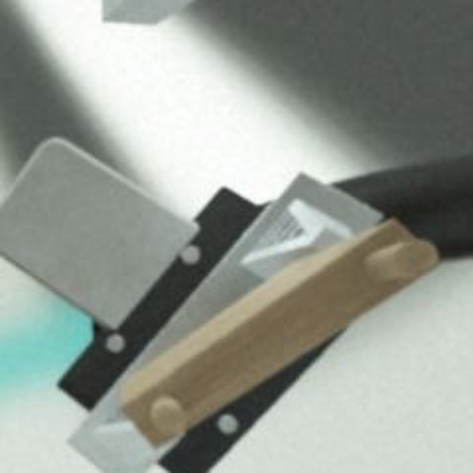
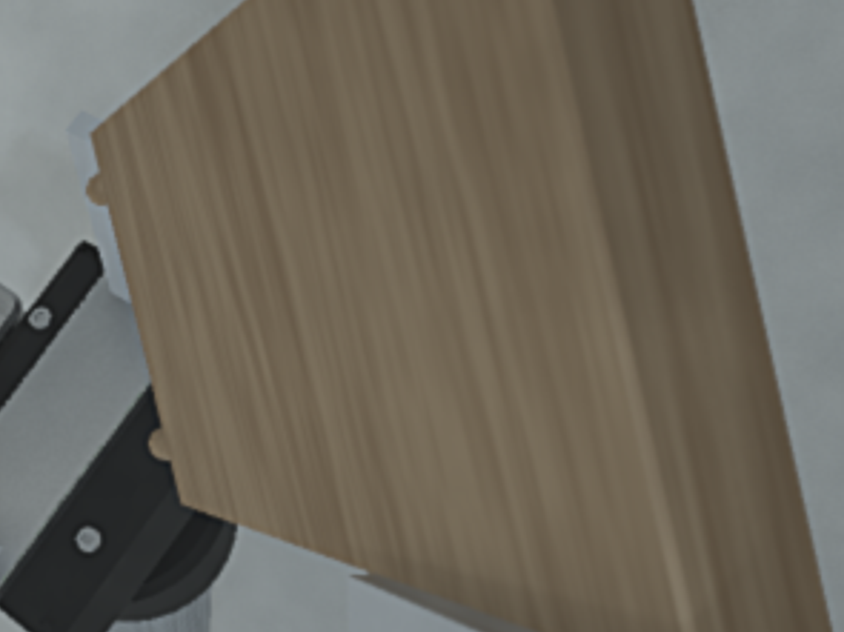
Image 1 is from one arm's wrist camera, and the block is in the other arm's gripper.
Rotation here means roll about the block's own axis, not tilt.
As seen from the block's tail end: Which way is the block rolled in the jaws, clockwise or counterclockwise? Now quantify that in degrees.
counterclockwise, 13.6 degrees

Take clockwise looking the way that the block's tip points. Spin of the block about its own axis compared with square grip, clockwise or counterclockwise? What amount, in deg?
counterclockwise, 13.6 degrees

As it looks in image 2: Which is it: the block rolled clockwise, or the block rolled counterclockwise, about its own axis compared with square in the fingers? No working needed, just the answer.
counterclockwise
